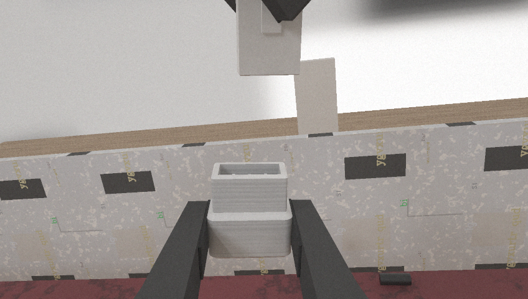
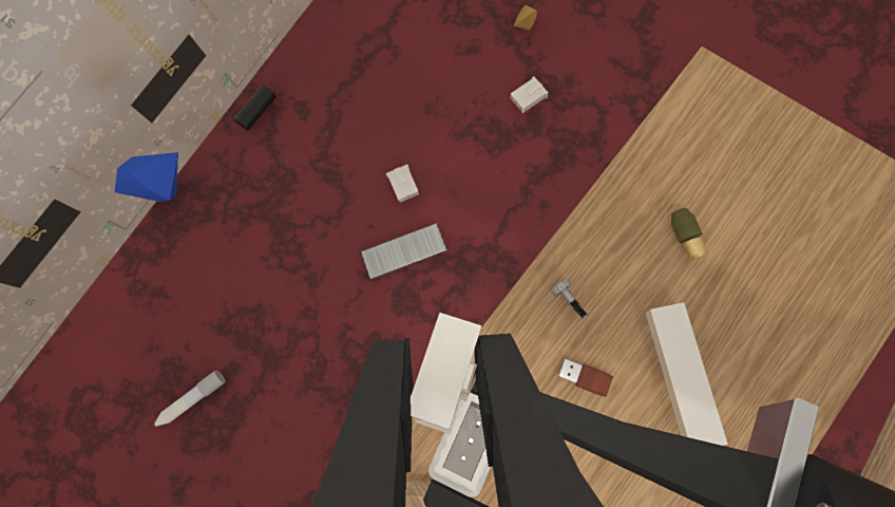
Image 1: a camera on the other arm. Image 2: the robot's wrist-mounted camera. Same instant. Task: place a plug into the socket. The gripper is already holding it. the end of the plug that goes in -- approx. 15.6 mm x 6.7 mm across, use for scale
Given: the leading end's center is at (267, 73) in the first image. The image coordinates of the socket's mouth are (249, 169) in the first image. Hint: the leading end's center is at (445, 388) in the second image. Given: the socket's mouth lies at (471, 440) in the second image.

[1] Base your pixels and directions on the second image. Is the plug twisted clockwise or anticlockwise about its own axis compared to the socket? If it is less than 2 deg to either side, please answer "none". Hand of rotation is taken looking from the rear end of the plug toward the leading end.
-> Anticlockwise
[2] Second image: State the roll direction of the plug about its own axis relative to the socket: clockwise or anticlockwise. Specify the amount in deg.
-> 7 deg anticlockwise
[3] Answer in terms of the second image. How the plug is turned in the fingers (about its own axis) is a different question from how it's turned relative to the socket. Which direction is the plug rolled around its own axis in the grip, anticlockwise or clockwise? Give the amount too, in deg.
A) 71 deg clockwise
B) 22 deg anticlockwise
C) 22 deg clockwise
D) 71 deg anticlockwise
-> C
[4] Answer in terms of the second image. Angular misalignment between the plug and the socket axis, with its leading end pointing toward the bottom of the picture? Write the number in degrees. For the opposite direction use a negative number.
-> 0
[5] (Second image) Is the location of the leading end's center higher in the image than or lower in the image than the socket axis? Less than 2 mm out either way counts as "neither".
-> Higher
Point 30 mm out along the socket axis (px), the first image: (248, 50)
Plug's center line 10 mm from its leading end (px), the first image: (268, 33)
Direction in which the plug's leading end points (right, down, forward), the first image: [-0.01, 0.94, 0.34]
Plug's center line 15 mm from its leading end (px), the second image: (444, 376)
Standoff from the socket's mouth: 24 mm
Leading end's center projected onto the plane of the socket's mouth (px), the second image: (446, 403)
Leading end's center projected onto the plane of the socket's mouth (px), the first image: (266, 157)
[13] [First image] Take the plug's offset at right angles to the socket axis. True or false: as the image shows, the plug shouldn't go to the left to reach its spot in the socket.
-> False
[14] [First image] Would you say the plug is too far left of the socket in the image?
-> No
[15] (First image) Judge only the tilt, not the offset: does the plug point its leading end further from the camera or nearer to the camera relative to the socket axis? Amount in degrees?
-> 0 deg
